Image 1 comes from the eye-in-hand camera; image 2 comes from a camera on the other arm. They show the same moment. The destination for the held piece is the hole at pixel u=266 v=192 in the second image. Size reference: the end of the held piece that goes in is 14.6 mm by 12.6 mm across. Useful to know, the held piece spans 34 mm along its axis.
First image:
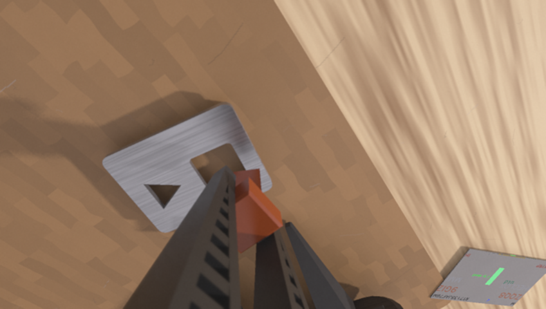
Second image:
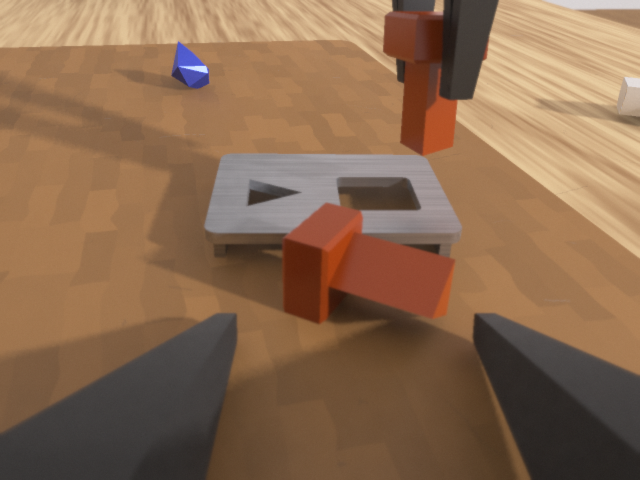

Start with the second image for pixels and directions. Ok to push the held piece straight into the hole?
No. Tilt the held piece's tail end 7° closer to the camera, pivoting on its tip. Roll it 13° clockwise, as seen from its tail end. Move the held piece 43 mm left and 2 mm closer to the camera. Then guide it straight in.
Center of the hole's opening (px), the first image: (162, 193)
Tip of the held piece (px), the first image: (245, 178)
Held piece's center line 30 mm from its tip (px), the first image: (244, 217)
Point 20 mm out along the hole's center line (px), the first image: (155, 220)
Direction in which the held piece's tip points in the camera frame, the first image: [-0.07, -0.41, 0.91]
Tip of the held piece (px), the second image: (425, 148)
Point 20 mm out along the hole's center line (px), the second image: (264, 124)
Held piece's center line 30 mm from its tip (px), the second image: (434, 32)
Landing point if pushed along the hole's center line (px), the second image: (419, 196)
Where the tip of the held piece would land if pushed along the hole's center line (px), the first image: (243, 162)
